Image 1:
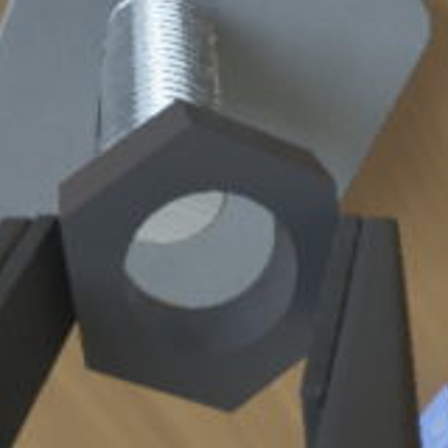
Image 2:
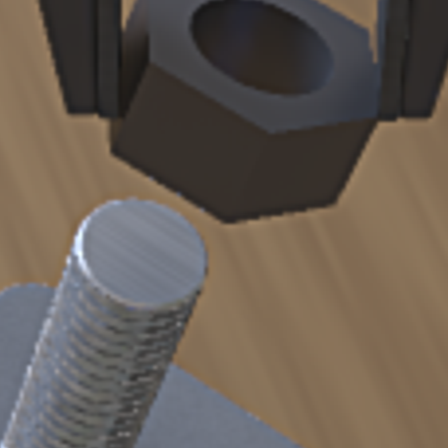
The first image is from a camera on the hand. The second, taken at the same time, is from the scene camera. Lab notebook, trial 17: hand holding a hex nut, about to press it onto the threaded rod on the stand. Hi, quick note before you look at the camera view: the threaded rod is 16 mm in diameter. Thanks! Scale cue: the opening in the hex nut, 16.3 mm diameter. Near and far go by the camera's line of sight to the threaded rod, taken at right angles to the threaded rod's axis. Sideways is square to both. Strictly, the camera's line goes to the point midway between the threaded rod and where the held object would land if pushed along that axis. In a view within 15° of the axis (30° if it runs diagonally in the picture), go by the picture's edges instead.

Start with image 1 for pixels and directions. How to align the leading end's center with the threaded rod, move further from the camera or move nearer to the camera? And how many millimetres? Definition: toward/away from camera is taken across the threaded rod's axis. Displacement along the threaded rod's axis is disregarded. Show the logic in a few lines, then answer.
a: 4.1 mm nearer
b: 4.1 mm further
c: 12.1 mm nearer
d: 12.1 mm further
Image 1: leading end at [197, 234], threaded rod at [160, 189]
Image 2: leading end at [218, 138], threaded rod at [143, 251]
Let g be the gap along the axis, d the offset away from image 1's camera, and s the offset to the right in image 1
s ≈ 3.8 mm
In image 1 it looks 4.7 mm out along the axis: 0.47 g + 0.88 d - 0.02 s = 4.7
In image 2 it looks 14.6 mm out along the axis: 0.61 g - 0.78 d + 0.13 s = 14.6
Solving: g = 17.9 mm, d = -4.1 mm
Answer: b

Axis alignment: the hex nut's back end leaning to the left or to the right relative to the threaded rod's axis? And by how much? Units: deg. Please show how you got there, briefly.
Leading end at [197, 234]
10 mm back along its center line: [208, 263]
If it were straight, that would be at [199, 284]
The difference has a component of 8.7 px to the right
At about 10.43 px/mm, that's 8.7 / 10.43 = 0.8 mm
Its back end leans asin(0.8 / 10) = 5° that way, so its leading end points to the left
Answer: 5° right

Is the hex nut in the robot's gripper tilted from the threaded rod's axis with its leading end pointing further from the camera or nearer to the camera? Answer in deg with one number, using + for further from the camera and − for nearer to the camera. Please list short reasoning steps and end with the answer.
Leading end at [197, 234]
10 mm back along its center line: [208, 263]
If it were straight, that would be at [199, 284]
The difference has a component of 19.9 px nearer to the camera
At about 8.66 px/mm, that's 19.9 / 8.66 = 2.3 mm
Its back end leans asin(2.3 / 10) = 13° that way, so its leading end points further from the camera
Answer: 13

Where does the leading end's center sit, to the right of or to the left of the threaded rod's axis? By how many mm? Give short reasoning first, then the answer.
Leading end at [197, 234], threaded rod at [160, 189]
Gap along the axis ≈ 18.0 mm
Pushed straight on, it lands at [193, 158]
Its miss has a component of 33.4 px to the right
Scale that way ≈ 8.83 px/mm
Offset = 33.4 / 8.83 = 3.8 mm
Answer: 3.8 mm right
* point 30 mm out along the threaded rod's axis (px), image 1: [161, 332]
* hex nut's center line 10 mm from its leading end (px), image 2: [250, 70]
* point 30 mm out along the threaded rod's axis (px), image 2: [206, 92]
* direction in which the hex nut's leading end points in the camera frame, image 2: [-0.21, 0.71, 0.67]
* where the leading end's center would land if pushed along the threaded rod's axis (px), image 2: [180, 230]
